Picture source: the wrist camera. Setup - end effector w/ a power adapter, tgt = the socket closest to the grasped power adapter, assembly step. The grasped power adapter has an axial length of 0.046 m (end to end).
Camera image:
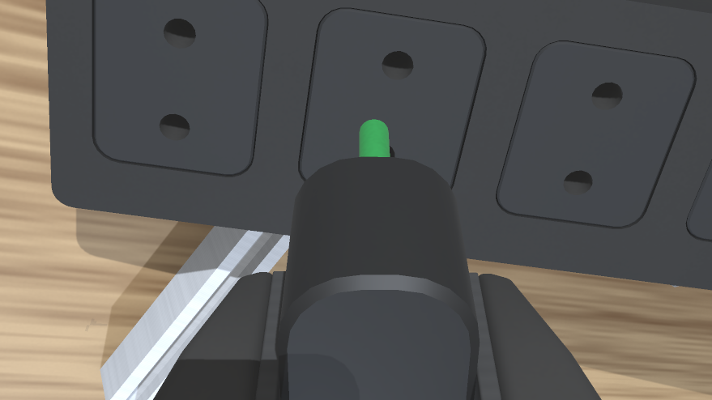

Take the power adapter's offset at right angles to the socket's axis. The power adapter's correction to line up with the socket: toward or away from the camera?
Away
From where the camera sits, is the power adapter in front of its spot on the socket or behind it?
in front
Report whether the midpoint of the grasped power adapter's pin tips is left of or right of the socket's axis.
Left
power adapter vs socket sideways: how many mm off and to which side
3.0 mm, left
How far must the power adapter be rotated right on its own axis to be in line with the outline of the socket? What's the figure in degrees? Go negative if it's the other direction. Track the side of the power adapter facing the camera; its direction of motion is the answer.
+8
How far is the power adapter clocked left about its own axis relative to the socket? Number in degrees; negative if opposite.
+8
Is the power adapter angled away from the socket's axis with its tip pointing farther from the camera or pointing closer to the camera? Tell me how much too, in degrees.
Farther, 1°
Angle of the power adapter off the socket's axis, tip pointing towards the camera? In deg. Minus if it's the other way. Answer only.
-1
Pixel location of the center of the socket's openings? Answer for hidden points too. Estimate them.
[388, 111]
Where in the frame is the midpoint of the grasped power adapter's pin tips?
[372, 184]
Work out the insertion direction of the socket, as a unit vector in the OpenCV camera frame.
[0.00, -0.53, 0.85]
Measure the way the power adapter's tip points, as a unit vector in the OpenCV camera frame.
[-0.01, -0.51, 0.86]
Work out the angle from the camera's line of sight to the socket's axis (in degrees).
28°
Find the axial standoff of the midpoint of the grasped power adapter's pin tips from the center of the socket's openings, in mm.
29.3 mm
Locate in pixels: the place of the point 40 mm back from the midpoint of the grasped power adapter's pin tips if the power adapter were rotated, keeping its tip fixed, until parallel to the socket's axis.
[375, 365]
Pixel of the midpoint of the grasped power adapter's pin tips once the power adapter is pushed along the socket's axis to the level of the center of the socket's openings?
[371, 99]
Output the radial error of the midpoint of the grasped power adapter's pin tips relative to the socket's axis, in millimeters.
4.1 mm
